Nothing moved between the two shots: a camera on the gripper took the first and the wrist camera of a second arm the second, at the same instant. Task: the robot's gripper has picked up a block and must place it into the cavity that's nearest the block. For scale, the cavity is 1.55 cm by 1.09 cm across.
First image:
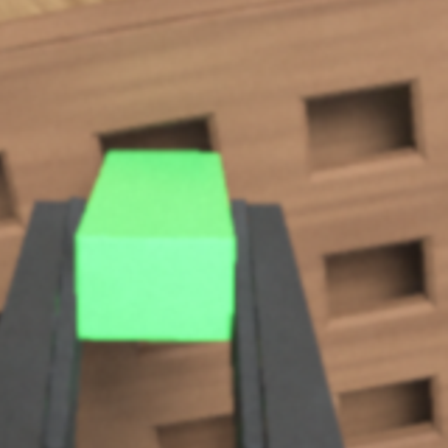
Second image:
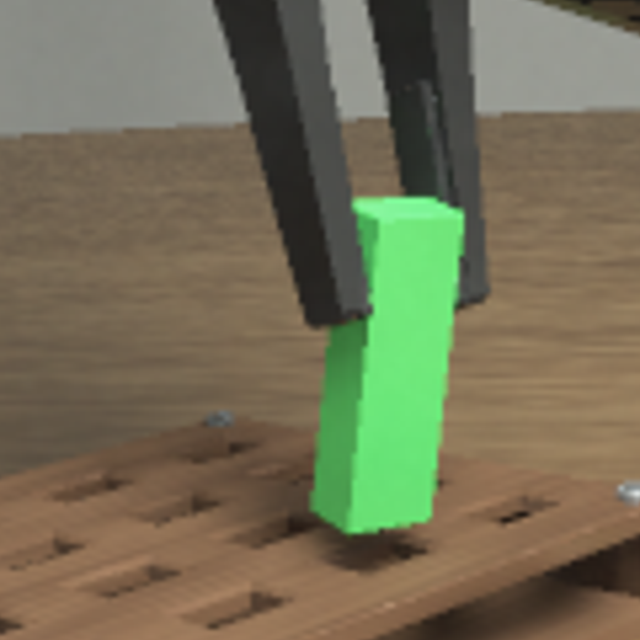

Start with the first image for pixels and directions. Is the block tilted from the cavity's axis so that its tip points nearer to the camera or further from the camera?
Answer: Further

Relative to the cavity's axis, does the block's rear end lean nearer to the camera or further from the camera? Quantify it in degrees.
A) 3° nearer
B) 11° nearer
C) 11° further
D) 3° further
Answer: B

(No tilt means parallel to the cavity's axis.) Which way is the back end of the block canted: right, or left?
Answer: It's canted left.

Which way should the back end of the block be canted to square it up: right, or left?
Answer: It should be canted right.

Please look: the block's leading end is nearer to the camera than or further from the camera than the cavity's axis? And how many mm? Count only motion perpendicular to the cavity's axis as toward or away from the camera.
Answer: Further, 1.4 mm

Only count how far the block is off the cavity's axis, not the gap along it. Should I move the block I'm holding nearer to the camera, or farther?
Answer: I should move it nearer.

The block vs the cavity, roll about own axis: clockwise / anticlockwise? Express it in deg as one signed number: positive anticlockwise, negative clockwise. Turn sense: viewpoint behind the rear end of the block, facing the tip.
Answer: -10

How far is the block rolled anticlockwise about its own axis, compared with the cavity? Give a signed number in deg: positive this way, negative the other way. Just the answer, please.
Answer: -10
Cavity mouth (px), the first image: (159, 165)
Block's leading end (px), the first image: (163, 189)
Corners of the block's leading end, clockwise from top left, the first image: (109, 152), (218, 153), (217, 226), (109, 224)
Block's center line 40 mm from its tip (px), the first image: (156, 268)
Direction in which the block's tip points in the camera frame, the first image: [0.04, -0.24, 0.97]
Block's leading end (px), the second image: (370, 517)
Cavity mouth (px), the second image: (380, 552)
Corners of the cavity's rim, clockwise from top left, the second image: (317, 559), (391, 534), (442, 544), (367, 571)
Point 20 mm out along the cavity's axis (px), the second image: (369, 422)
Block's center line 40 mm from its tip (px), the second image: (397, 259)
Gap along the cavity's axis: 5.3 mm
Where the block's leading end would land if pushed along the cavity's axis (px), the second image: (373, 551)
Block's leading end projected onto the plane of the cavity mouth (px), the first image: (161, 174)

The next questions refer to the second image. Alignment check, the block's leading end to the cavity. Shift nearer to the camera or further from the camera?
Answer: Nearer

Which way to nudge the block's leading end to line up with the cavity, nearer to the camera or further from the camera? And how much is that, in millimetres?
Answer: Nearer, 1.0 mm
